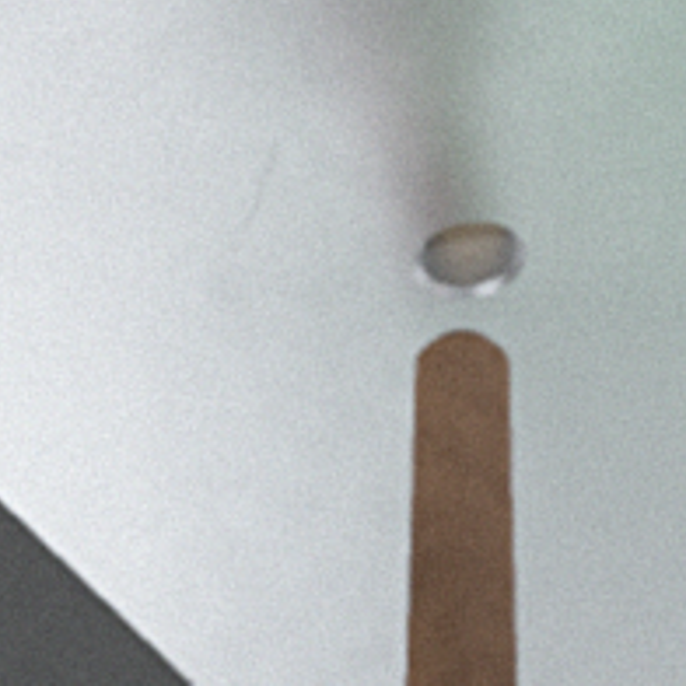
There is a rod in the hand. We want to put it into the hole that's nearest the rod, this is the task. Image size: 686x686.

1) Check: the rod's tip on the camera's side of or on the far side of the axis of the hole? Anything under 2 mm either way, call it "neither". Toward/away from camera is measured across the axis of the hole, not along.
Far side
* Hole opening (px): (469, 261)
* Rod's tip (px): (462, 349)
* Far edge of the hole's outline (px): (473, 293)
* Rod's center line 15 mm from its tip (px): (461, 660)
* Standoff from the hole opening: 2 mm
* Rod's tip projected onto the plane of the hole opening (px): (458, 311)
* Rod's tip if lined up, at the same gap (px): (474, 298)
